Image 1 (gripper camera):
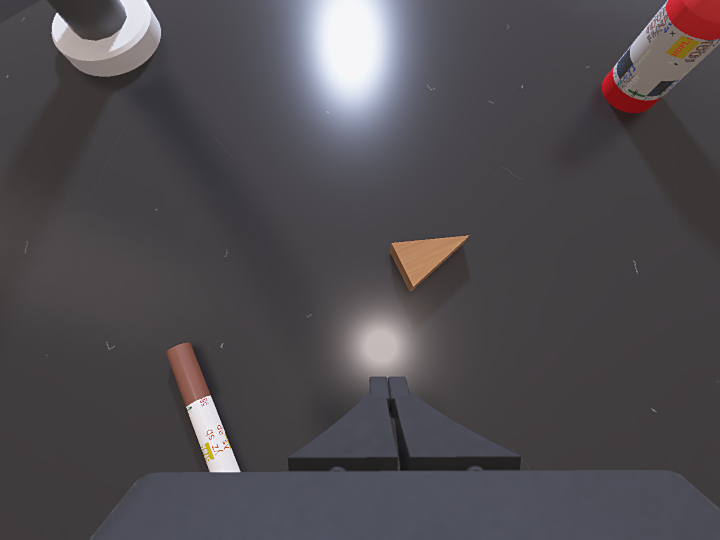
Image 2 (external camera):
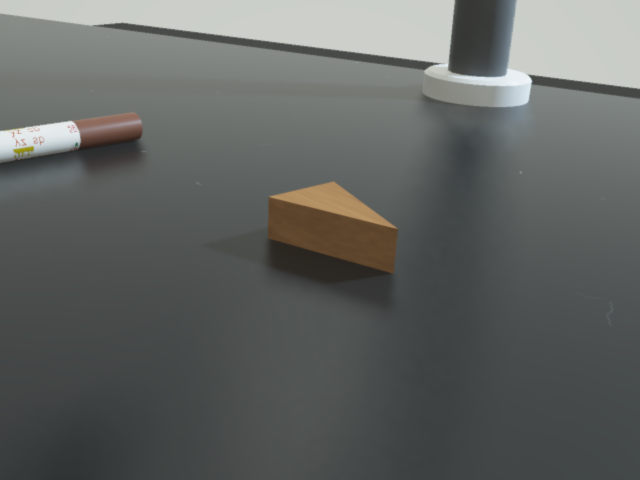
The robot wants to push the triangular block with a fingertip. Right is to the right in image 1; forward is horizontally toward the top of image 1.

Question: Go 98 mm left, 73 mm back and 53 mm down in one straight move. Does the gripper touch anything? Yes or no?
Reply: No
